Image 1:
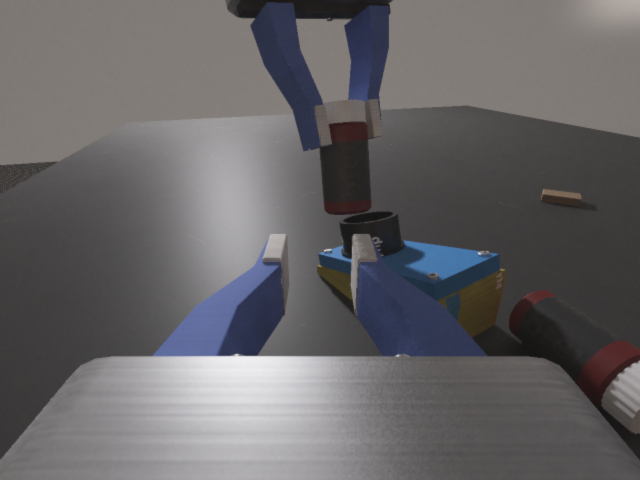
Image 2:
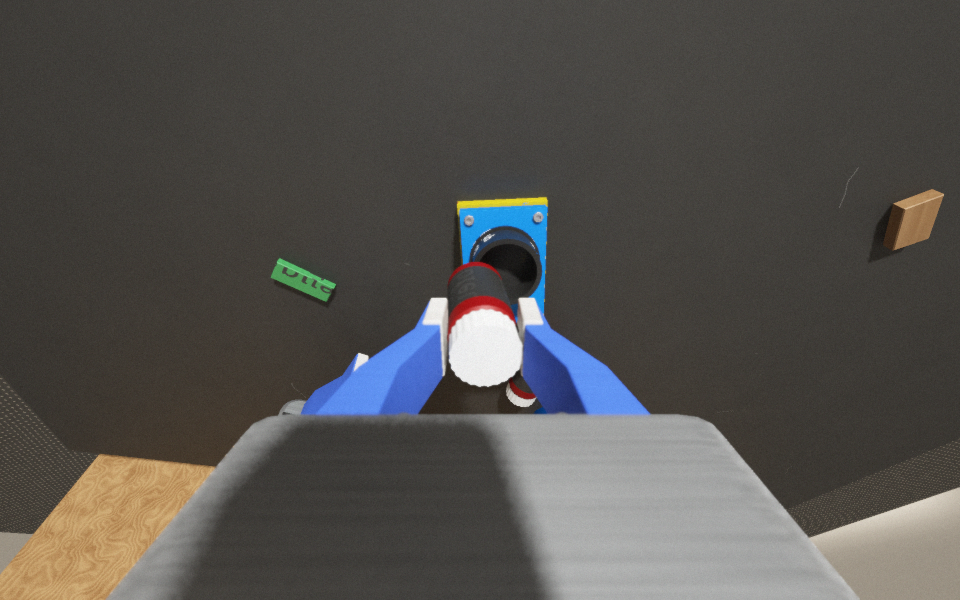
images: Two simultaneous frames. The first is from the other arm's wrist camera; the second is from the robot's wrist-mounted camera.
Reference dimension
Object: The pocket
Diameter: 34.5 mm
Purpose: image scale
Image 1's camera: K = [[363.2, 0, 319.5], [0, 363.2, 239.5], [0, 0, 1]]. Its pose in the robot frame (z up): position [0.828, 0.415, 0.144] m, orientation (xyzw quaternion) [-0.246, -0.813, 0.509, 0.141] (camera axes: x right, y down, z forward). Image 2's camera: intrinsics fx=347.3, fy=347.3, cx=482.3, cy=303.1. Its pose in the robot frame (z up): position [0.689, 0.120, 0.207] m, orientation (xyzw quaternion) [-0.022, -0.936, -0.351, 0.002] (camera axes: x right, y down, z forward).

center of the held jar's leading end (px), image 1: (348, 211)
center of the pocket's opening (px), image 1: (368, 216)
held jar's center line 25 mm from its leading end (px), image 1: (345, 172)
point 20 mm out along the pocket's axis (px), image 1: (363, 188)
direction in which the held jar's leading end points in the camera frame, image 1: [0.08, 0.97, 0.21]
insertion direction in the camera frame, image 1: [0.17, 0.96, 0.22]
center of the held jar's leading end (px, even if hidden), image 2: (475, 286)
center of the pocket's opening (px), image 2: (506, 273)
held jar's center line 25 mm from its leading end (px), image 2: (478, 307)
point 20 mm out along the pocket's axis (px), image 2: (509, 286)
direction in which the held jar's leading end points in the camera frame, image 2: [-0.09, -0.46, 0.89]
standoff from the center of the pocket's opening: 8.1 mm
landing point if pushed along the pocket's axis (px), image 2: (475, 281)
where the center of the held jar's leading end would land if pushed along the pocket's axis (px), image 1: (349, 223)

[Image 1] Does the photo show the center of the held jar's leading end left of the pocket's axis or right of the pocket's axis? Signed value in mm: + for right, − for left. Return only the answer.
-12.5

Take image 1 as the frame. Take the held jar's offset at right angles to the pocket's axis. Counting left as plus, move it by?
-12.5 mm

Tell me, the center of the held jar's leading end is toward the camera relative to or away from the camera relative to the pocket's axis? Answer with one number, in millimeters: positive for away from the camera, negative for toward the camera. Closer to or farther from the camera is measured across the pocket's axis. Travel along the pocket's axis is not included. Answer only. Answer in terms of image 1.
-14.0

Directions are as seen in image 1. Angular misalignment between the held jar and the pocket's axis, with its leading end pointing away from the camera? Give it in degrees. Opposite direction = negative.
-1

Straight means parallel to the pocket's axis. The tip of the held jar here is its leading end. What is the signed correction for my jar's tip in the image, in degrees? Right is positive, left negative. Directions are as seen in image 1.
5°

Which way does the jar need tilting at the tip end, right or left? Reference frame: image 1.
Right

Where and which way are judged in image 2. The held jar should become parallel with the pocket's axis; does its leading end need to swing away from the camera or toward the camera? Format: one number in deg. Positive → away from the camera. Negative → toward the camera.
3

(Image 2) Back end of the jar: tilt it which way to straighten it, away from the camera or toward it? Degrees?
Toward the camera, 3°
